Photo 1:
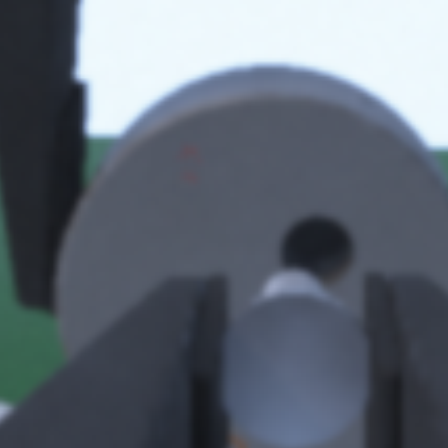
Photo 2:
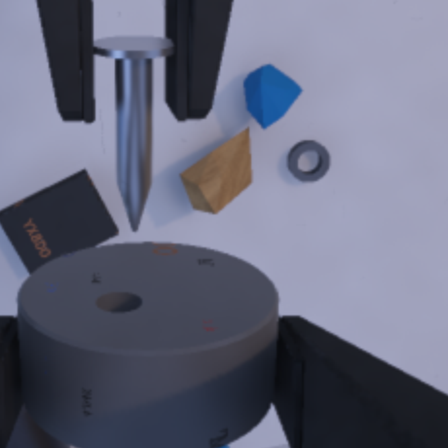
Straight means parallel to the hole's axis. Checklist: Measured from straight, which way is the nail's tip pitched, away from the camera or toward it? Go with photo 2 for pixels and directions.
The tip is pitched 4° away from the camera.
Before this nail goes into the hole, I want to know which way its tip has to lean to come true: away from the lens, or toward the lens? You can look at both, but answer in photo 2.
Toward the lens
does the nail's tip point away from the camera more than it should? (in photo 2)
yes
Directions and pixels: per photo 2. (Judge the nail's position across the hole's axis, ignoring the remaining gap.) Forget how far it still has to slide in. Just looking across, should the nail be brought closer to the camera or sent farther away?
farther away
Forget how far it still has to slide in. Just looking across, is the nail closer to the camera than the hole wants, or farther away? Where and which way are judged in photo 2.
closer
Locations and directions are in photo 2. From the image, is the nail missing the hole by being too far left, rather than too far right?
No
